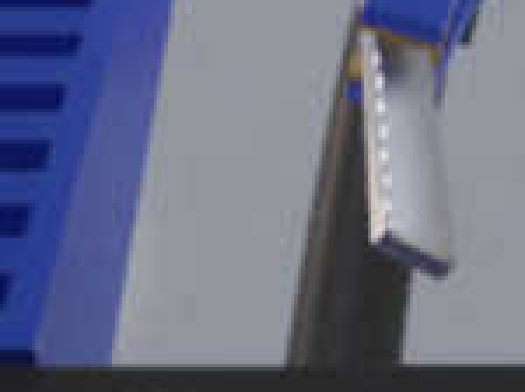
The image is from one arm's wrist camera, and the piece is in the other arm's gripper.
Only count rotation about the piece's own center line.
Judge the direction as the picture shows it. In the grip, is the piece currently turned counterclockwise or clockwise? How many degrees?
Clockwise, 27°
